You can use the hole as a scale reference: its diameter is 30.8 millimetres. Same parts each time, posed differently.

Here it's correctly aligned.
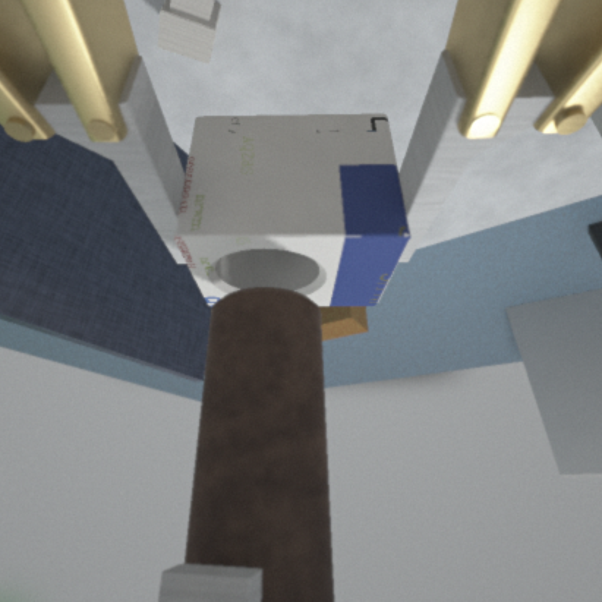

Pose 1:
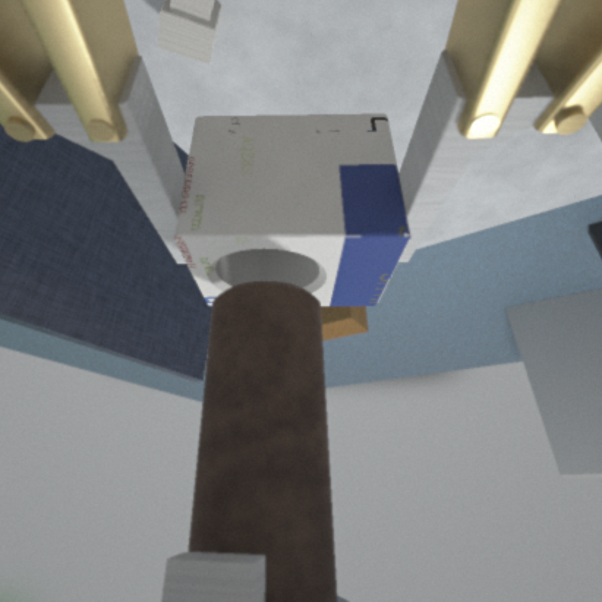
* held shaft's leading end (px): (267, 301)
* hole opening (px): (267, 278)
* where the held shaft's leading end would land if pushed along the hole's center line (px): (267, 278)

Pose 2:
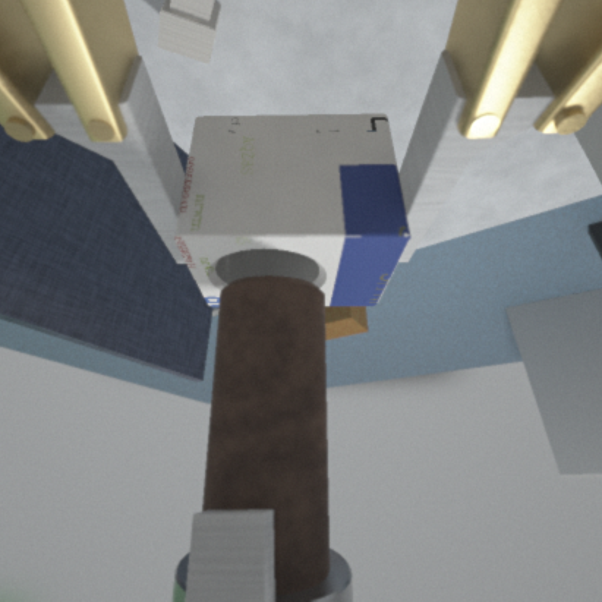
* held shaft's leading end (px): (272, 288)
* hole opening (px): (267, 278)
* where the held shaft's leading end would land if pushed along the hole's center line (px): (273, 281)

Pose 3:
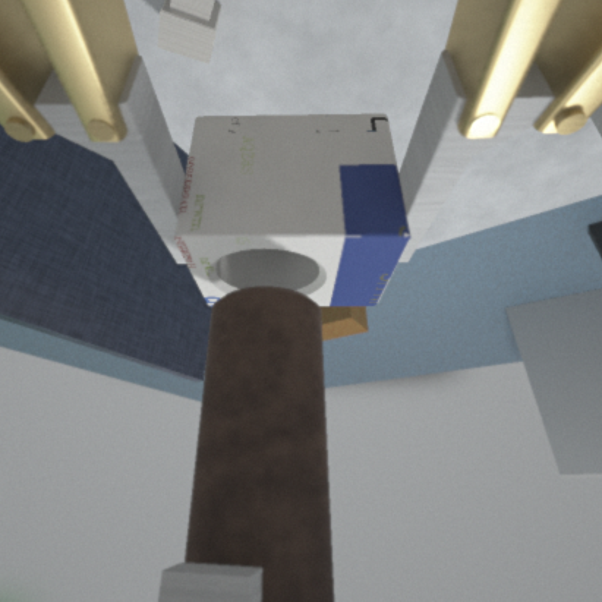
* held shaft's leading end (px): (267, 305)
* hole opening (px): (267, 278)
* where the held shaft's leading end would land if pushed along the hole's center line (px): (267, 278)
